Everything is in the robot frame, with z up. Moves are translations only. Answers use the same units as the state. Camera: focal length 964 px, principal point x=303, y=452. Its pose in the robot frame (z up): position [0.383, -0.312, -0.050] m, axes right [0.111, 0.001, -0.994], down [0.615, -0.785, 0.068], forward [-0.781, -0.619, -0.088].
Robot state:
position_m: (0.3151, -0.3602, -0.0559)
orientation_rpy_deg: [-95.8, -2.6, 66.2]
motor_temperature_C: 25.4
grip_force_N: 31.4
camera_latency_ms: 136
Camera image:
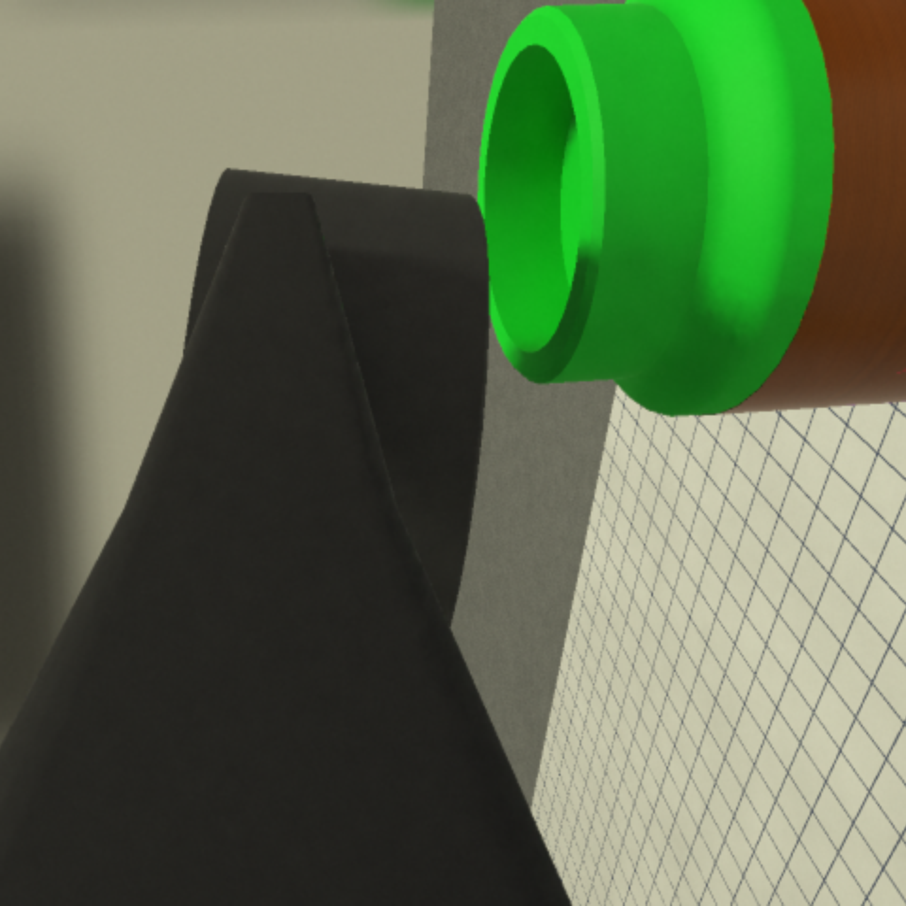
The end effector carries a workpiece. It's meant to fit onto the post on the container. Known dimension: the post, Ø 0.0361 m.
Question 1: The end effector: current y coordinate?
-0.3602 m

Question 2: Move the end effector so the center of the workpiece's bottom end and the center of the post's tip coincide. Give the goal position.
(0.2900, -0.3499, -0.0697)
